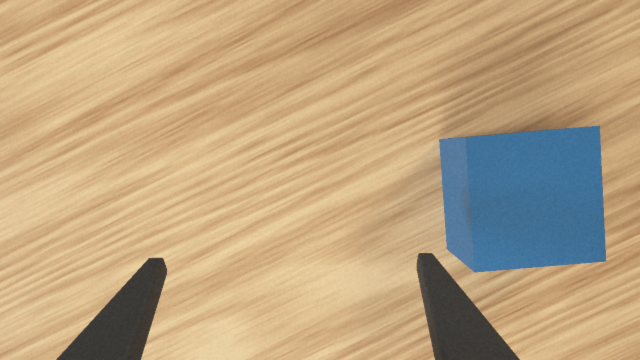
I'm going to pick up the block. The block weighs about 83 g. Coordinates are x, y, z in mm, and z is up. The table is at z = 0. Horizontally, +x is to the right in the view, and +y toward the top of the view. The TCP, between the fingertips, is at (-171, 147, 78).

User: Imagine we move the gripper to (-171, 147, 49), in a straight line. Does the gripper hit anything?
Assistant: No
